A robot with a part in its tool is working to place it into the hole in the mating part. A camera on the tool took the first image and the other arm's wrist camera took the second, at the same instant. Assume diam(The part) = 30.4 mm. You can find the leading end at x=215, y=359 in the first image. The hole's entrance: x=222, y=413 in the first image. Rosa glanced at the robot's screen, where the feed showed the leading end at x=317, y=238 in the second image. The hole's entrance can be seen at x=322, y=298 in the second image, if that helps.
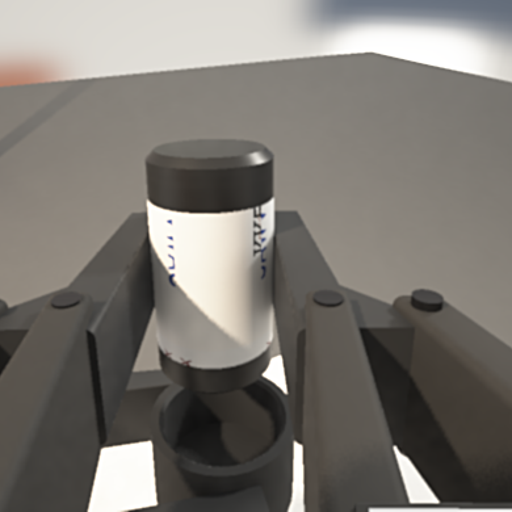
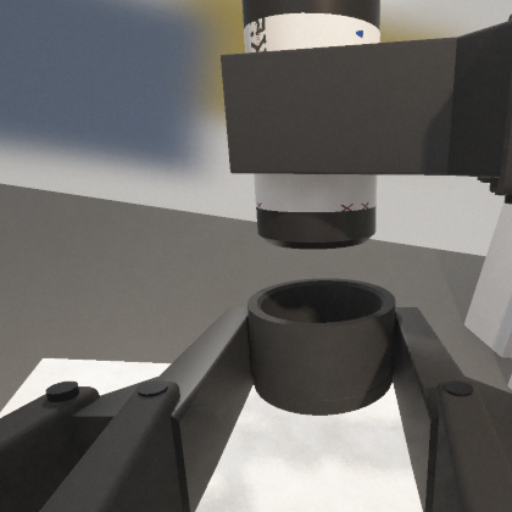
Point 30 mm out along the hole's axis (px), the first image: x=220, y=318
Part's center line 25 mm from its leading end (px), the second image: x=315, y=136
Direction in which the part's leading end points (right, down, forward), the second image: [0.00, 0.95, 0.31]
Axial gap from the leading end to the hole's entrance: 17.0 mm
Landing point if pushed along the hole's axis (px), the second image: x=318, y=300
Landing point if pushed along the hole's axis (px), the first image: x=217, y=411

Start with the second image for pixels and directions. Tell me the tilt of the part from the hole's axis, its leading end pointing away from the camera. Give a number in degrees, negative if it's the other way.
0

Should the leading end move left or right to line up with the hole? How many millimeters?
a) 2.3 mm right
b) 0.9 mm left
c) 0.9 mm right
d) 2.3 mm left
c

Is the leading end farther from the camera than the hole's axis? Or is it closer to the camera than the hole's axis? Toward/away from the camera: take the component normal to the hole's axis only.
Closer

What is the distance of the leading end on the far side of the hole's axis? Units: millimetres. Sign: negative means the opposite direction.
-1.3

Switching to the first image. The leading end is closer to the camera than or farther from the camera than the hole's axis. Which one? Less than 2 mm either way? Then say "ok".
ok

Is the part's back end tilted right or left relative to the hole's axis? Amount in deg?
0 degrees
